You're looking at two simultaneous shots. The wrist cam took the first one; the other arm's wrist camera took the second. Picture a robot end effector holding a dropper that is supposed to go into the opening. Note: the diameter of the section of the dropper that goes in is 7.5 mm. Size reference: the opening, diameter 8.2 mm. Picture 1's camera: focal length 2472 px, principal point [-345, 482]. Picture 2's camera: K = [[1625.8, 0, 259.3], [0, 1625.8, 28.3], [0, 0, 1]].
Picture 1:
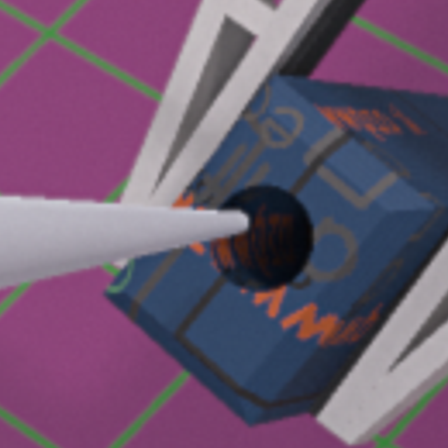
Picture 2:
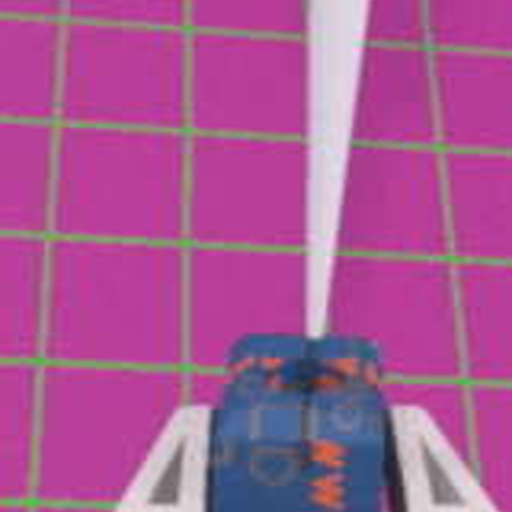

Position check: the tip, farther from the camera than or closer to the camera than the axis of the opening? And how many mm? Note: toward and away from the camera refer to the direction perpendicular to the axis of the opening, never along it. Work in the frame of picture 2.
closer, 0.9 mm
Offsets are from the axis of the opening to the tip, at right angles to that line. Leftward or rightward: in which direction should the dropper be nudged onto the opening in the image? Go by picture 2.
Leftward
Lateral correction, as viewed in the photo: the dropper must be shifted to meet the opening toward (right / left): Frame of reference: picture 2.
Left
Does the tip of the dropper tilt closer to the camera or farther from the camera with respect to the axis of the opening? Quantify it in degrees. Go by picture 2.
closer, 4°
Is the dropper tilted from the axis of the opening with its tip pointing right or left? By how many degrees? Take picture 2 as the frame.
left, 3°
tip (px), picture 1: [238, 222]
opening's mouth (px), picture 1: [261, 238]
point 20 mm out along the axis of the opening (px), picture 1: [163, 243]
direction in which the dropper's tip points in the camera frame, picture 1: [0.62, -0.12, 0.78]
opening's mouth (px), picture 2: [305, 376]
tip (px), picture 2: [314, 335]
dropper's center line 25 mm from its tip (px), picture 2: [332, 83]
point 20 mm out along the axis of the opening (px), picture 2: [307, 182]
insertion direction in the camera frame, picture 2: [-0.01, 0.97, 0.23]
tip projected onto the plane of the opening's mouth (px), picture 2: [313, 380]
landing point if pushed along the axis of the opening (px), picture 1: [260, 222]
